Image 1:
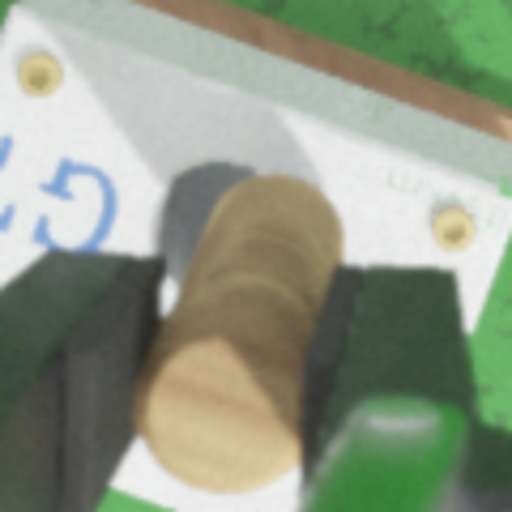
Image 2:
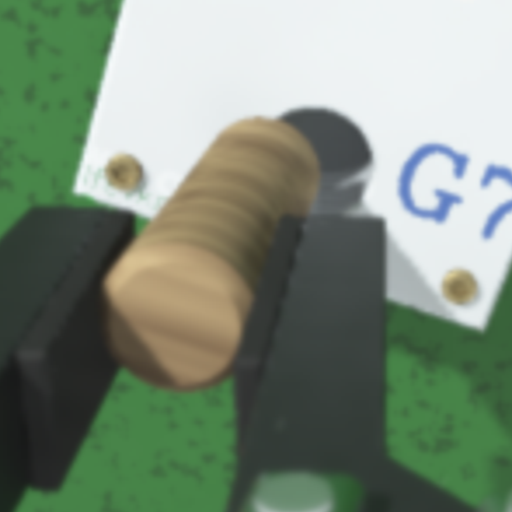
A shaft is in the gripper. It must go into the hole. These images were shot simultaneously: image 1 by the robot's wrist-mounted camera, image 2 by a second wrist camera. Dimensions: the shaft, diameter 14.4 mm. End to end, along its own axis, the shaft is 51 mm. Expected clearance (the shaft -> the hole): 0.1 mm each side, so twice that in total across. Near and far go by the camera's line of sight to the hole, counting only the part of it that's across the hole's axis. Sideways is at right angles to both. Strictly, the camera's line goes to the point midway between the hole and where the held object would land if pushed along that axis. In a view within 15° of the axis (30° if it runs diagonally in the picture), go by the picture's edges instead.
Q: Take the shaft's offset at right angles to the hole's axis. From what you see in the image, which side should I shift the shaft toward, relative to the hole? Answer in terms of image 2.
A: The right
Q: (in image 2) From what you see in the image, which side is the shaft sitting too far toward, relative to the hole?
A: The left
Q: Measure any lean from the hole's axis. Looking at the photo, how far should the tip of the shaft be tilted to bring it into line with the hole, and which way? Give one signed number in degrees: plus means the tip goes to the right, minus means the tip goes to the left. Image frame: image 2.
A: -2°
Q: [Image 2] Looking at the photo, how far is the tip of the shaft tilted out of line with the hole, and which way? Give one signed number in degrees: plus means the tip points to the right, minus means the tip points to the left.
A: 2°
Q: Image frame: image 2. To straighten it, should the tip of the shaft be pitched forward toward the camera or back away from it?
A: The tip should be pitched forward toward the camera.
